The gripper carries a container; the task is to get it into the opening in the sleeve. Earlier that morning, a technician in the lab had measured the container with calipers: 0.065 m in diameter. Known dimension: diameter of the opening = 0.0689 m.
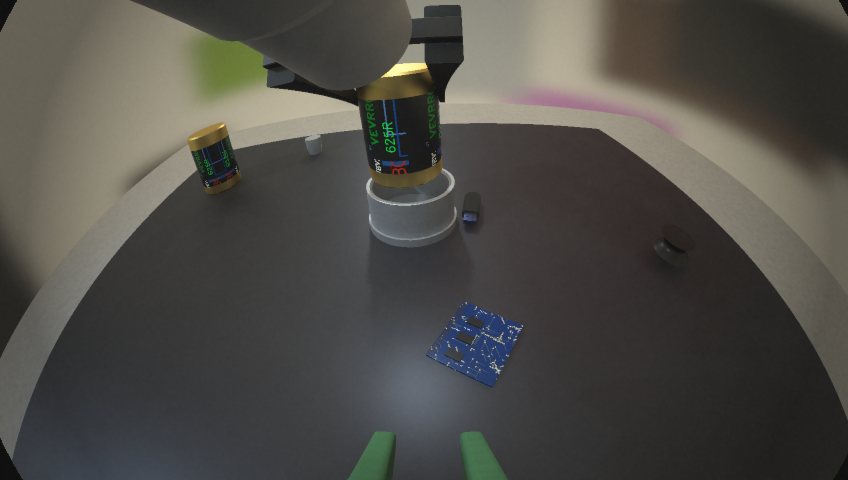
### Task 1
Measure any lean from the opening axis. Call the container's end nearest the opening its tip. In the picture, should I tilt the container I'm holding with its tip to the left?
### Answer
Yes
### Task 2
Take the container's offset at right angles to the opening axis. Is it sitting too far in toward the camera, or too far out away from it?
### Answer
Too far out away from it
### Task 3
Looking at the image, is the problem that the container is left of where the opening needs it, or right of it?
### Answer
It's left of it.
